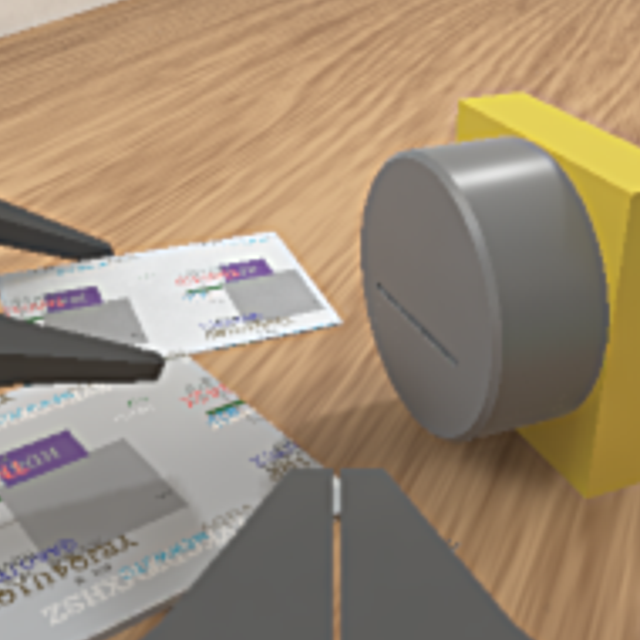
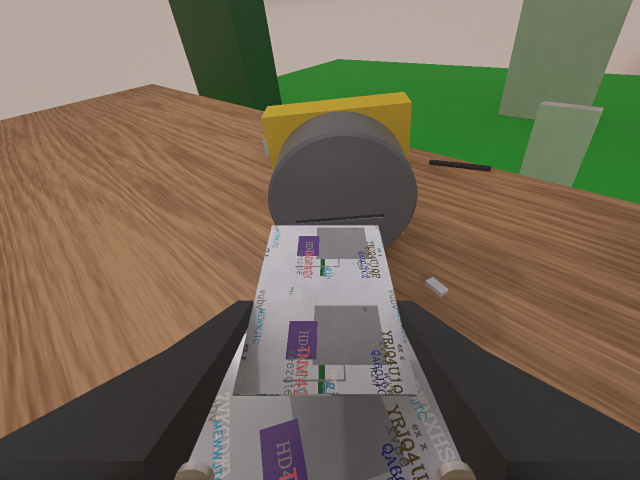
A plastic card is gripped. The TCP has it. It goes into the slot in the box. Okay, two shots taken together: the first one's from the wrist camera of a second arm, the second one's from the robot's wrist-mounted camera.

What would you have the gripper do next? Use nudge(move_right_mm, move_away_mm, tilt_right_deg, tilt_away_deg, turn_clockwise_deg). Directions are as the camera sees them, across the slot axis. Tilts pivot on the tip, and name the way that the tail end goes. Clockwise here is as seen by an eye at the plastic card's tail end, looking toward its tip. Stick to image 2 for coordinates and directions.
nudge(8.3, 18.5, -1, 1, -6)

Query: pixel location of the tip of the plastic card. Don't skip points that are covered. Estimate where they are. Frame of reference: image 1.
(306, 275)

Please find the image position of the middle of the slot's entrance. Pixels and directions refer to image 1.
(413, 321)

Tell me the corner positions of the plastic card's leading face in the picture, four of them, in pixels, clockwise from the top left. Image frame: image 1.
(276, 233), (341, 319), (340, 322), (276, 236)

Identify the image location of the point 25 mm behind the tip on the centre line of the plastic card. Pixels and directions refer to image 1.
(226, 289)

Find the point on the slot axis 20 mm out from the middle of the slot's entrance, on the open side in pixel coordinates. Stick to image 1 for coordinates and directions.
(355, 333)

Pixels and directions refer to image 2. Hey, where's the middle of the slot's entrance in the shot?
(339, 218)

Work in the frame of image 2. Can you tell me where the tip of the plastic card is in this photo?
(325, 226)

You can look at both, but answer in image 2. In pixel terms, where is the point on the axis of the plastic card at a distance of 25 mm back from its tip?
(325, 258)

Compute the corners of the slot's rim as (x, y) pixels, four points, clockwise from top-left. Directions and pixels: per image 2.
(296, 220), (383, 214), (383, 216), (297, 223)

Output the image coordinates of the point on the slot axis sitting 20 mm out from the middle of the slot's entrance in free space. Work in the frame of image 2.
(340, 238)

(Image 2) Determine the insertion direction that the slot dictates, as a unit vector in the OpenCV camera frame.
[0.01, -0.61, 0.79]

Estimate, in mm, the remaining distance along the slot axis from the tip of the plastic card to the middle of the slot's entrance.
33 mm

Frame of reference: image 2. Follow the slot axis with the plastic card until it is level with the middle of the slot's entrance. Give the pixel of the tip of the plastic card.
(325, 193)

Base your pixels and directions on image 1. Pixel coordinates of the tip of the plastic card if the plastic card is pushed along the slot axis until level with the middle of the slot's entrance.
(406, 257)

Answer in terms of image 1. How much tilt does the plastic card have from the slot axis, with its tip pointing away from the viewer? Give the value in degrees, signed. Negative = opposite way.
+1

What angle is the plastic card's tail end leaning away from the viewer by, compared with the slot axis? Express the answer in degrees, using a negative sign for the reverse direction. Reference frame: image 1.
-1

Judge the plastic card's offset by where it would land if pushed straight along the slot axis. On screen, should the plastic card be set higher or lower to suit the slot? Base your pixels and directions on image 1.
lower

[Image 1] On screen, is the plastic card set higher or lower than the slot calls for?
higher
